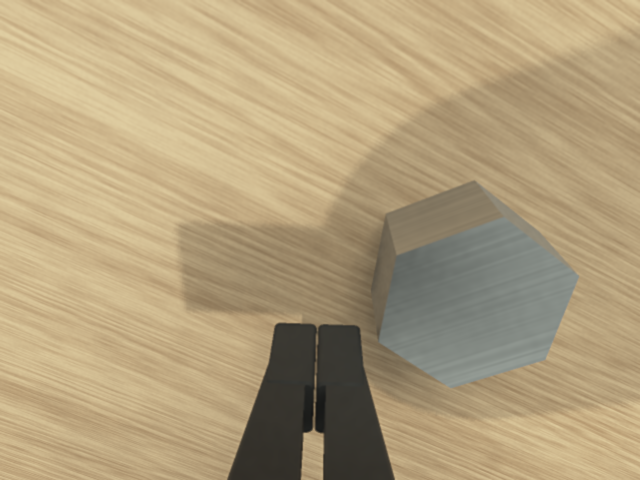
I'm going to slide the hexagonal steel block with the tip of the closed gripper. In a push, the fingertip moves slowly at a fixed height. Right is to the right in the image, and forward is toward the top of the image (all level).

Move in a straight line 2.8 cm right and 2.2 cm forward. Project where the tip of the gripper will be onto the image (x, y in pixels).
(451, 260)

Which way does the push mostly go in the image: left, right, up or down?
right

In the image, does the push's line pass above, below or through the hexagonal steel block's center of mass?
Above it

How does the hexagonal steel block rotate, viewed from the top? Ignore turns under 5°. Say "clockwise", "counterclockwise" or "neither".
clockwise

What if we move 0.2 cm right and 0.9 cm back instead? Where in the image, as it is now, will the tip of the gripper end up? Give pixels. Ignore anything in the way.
(323, 378)

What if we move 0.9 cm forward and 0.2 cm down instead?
(316, 305)

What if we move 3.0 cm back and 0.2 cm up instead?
(316, 449)

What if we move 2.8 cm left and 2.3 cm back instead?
(203, 421)
